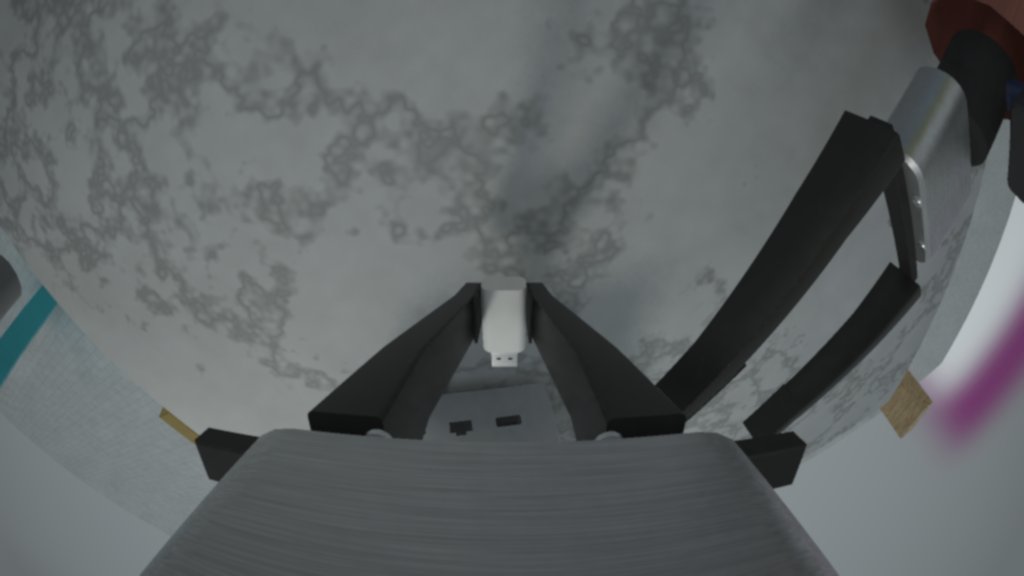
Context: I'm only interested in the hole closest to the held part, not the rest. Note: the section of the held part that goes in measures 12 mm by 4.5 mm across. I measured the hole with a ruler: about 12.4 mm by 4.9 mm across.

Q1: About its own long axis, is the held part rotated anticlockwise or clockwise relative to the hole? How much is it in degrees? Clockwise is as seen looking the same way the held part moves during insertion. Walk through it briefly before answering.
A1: Across its tip, its midline runs from (491, 363) to (517, 363)
Matched to the hole, that would run from (492, 364) to (517, 361)
So it's rolled about 8° clockwise
So: clockwise, 8 degrees
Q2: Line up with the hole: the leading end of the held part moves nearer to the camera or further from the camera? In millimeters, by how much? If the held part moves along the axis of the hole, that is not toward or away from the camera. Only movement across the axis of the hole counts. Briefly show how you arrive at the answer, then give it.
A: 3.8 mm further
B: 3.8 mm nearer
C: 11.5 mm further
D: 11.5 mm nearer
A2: Tip at (504, 363), hole at (508, 421)
Gap along the axis ≈ 43.2 mm
Pushed straight in, it lands at (506, 415)
Its miss has a component of 5.7 px further from the camera
Scale that way ≈ 1.49 px/mm
Offset = 5.7 / 1.49 = 3.8 mm
So: B
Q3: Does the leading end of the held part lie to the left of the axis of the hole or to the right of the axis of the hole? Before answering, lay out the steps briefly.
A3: Tip at (504, 363), hole at (508, 421)
Gap along the axis ≈ 43.2 mm
Pushed straight in, it lands at (506, 415)
Its miss has a component of 1.5 px to the left
Scale that way ≈ 1.84 px/mm
Offset = 1.5 / 1.84 = 0.8 mm
So: left
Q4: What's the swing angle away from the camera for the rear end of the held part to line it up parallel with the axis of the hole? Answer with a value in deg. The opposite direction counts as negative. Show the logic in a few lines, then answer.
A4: Tip at (504, 363)
30 mm back along its center line: (504, 315)
If it were straight, that would be at (502, 315)
The difference has a component of 0.1 px further from the camera
At about 1.57 px/mm, that's 0.1 / 1.57 = 0.1 mm
Its rear end leans asin(0.1 / 30) = 0° that way
So: 0
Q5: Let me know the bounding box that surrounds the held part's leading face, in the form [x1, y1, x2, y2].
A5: [491, 359, 517, 366]
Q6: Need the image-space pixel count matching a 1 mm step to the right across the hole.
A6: 1.8
